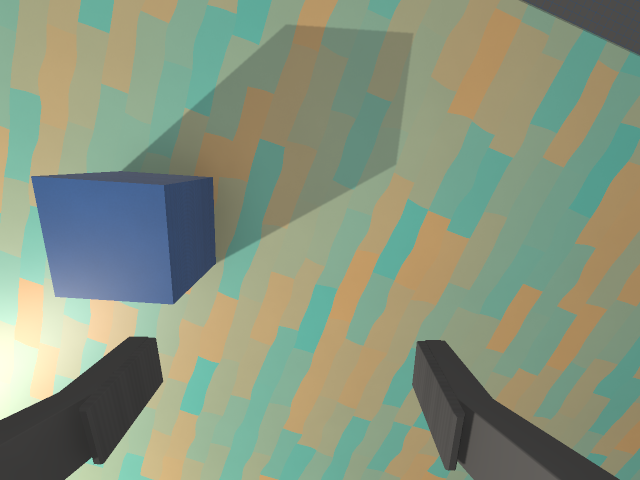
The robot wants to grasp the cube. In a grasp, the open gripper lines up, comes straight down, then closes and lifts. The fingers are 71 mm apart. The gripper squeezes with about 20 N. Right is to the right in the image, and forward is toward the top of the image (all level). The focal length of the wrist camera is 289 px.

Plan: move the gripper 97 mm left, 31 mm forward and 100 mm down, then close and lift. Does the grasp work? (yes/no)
yes

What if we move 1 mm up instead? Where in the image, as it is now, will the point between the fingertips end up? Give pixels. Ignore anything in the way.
(286, 363)

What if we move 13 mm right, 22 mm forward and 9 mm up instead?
(333, 306)
